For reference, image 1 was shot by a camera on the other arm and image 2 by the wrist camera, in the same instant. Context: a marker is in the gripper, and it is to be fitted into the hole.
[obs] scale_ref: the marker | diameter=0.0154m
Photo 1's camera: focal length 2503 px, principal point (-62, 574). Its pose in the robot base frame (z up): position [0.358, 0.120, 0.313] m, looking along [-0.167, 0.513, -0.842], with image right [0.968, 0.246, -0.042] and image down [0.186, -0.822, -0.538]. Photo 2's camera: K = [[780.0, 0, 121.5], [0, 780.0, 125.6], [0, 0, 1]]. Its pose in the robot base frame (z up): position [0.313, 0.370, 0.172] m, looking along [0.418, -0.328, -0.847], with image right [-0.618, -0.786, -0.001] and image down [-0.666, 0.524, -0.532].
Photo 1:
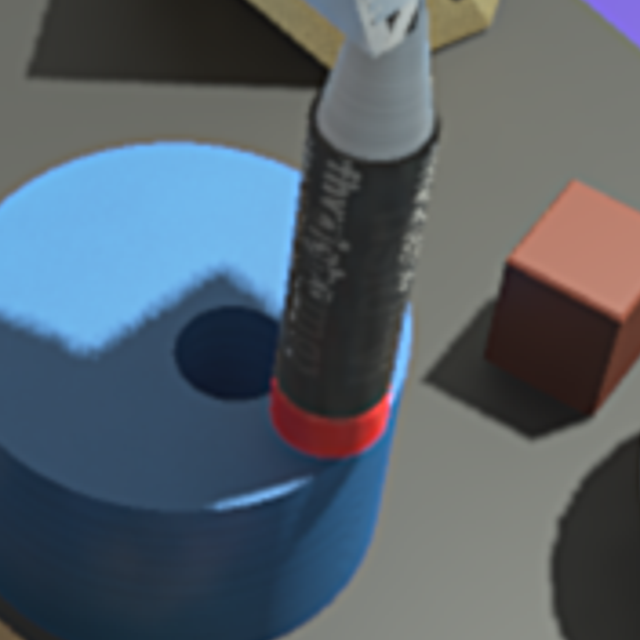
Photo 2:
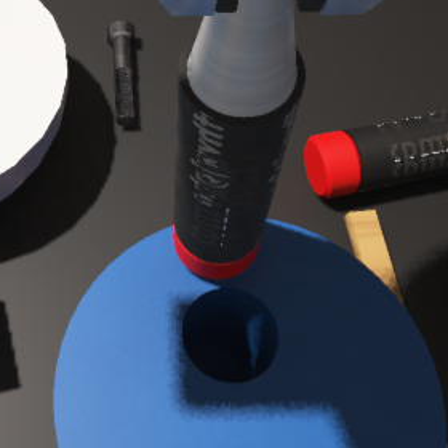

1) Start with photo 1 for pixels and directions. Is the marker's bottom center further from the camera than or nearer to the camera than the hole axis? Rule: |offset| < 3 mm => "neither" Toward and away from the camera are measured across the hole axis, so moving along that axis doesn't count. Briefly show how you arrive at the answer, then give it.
Photo 1: bottom at (327, 416), hole at (234, 353)
Photo 2: bottom at (215, 240), hole at (230, 333)
Let g be the gap along the axis, d the offset away from photo 1's camera, and s the offset to the right in photo 1
s ≈ 13.3 mm
In photo 1 it looks -7.4 mm out along the axis: 0.61 g + 0.79 d - 0.02 s = -7.4
In photo 2 it looks 14.3 mm out along the axis: 0.32 g - 0.87 d + 0.37 s = 14.3
Solving: g = 1.5 mm, d = -10.2 mm
Final answer: nearer

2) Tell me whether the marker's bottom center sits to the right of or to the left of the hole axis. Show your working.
Bottom at (327, 416), hole at (234, 353)
Gap along the axis ≈ 1.6 mm
Pushed straight in, it lands at (326, 423)
Its miss has a component of 99.4 px to the right
Scale that way ≈ 7.45 px/mm
Offset = 99.4 / 7.45 = 13.3 mm
Final answer: right

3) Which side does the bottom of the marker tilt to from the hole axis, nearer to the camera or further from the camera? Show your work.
If it were straight, the marker would be seen about 37° from end-on
It's seen about 40° from end-on
Its rear end leans 40 - 37 = 3° further from the camera, so its bottom points nearer to the camera
Final answer: nearer
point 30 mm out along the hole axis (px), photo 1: (248, 207)
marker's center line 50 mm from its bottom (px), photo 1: (370, 146)
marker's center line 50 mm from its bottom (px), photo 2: (238, 90)
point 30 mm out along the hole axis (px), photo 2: (255, 268)
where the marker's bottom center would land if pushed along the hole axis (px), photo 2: (214, 243)
